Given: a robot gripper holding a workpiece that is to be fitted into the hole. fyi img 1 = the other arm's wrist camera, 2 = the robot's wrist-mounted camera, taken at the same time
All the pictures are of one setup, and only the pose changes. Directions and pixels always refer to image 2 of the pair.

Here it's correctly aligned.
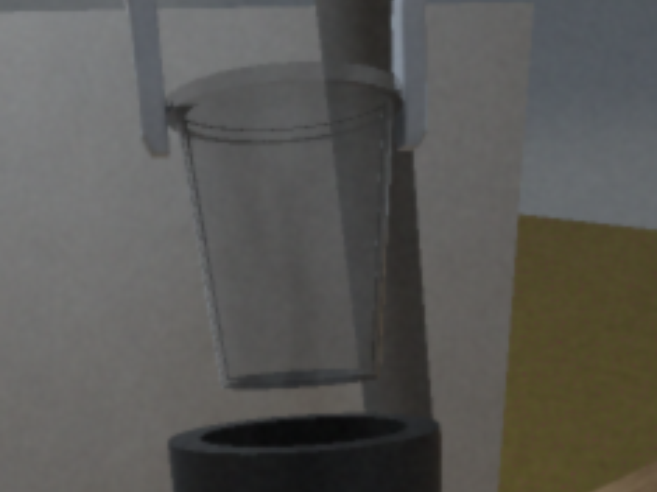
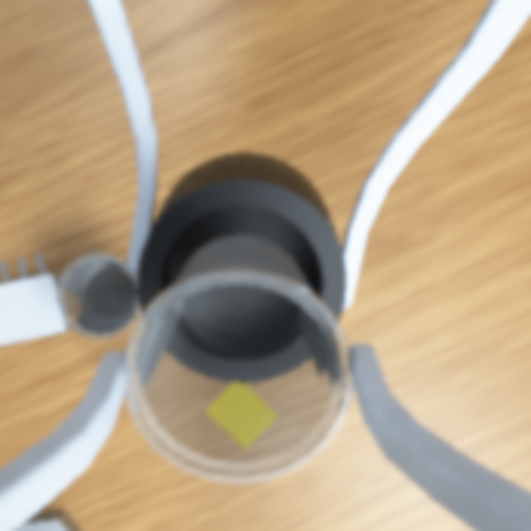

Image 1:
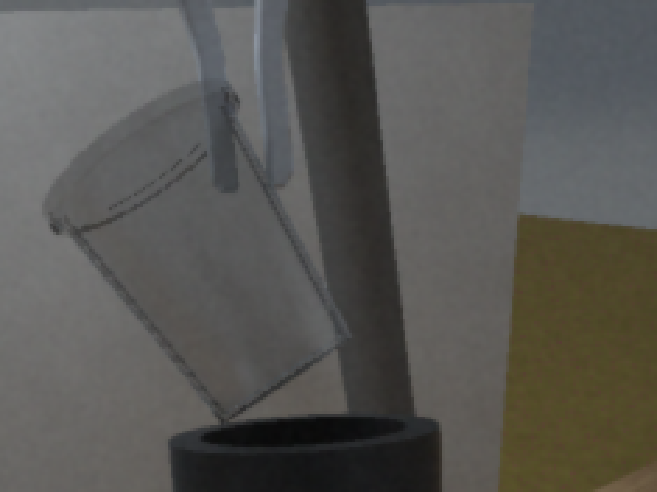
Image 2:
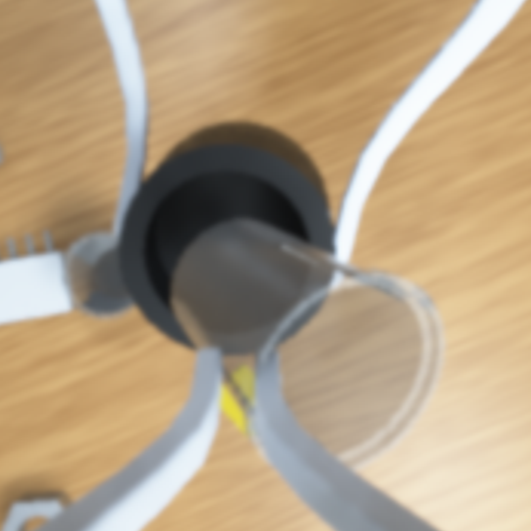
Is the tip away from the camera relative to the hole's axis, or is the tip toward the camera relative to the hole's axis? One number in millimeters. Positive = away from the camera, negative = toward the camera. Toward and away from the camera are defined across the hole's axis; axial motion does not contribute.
+2.8
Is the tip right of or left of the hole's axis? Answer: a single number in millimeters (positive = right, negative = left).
+2.4
